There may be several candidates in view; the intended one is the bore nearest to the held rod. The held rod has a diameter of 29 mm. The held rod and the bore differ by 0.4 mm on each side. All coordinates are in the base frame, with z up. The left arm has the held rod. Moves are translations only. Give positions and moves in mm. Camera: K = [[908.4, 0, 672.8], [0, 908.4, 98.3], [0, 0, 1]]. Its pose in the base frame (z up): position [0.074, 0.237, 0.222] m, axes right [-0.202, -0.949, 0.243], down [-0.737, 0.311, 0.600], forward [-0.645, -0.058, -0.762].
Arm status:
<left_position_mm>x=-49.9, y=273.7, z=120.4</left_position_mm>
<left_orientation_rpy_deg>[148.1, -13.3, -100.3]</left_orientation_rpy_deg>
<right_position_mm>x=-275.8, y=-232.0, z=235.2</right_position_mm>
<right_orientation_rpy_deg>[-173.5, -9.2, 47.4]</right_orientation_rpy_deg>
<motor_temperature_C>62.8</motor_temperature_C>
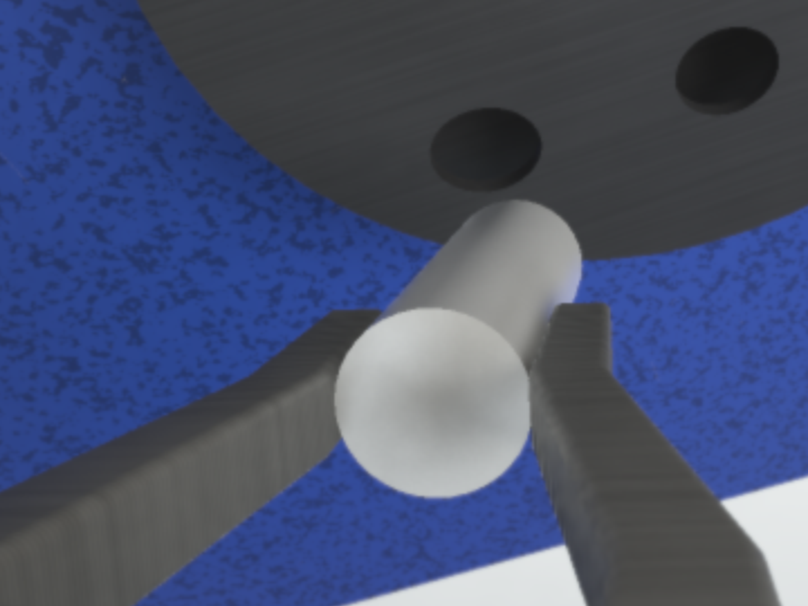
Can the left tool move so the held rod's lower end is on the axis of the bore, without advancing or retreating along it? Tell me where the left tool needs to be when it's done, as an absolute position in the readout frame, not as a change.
x=-59.1, y=279.0, z=120.4
